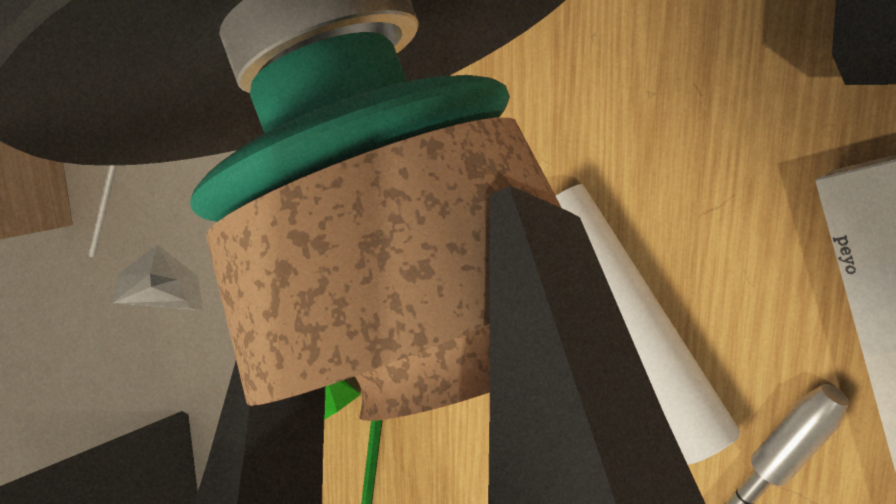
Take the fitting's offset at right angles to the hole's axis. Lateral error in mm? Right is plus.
-2.0 mm

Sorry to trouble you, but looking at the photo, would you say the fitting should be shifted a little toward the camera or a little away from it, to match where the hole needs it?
away

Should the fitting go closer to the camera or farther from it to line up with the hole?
Farther
